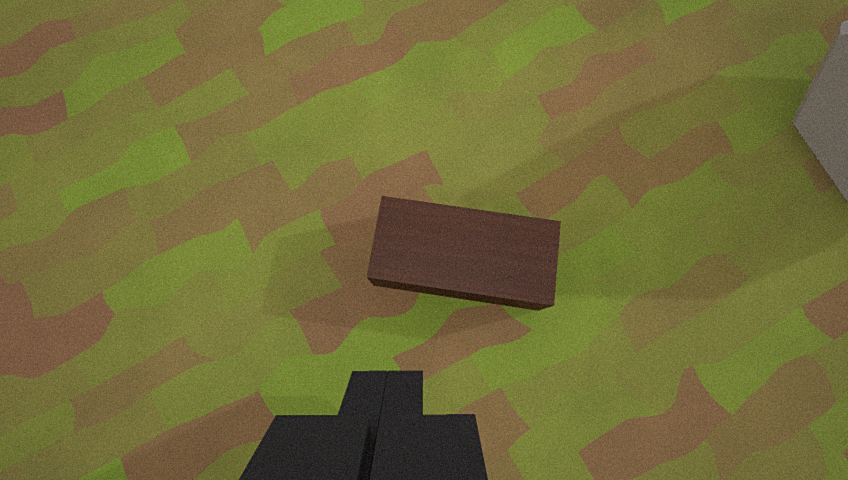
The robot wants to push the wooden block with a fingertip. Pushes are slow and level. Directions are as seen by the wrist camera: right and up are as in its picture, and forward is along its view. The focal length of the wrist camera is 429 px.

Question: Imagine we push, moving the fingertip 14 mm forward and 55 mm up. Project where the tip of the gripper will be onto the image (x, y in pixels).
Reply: (392, 203)

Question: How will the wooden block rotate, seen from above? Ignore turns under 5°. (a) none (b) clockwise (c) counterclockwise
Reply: b

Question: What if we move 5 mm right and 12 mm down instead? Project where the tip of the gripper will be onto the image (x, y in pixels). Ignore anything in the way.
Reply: (404, 436)

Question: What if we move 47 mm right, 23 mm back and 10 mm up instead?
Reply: (587, 387)

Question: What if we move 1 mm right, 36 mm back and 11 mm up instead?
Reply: (379, 406)

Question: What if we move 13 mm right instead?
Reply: (434, 396)
